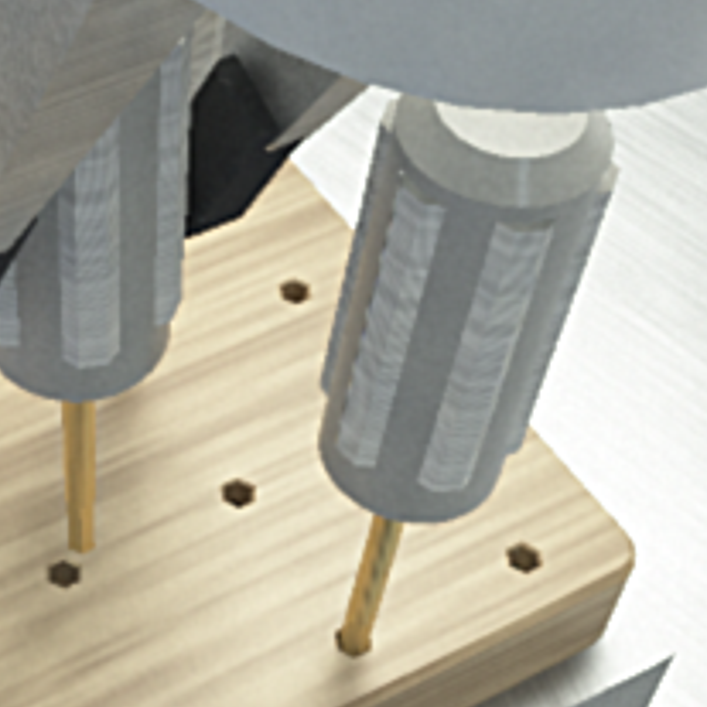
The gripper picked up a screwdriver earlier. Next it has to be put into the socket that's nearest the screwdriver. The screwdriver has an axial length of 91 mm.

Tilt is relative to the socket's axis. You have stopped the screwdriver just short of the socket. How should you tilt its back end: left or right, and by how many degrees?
Right, 4°

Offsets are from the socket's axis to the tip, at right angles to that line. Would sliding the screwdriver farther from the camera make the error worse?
No

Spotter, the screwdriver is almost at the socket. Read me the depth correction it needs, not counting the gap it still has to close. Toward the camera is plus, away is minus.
-3 mm

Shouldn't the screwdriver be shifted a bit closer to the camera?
No

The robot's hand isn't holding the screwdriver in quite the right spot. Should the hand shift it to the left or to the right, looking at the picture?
It should shift it to the left.

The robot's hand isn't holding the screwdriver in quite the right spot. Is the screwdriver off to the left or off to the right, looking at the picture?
It's off to the right.

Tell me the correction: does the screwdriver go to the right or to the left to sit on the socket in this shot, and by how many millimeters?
To the left, 2 millimeters

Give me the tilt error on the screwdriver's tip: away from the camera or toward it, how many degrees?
Away from the camera, 3°

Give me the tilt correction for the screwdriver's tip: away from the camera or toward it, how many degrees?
Toward the camera, 3°

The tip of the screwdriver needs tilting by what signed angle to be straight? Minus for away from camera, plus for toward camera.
+3°
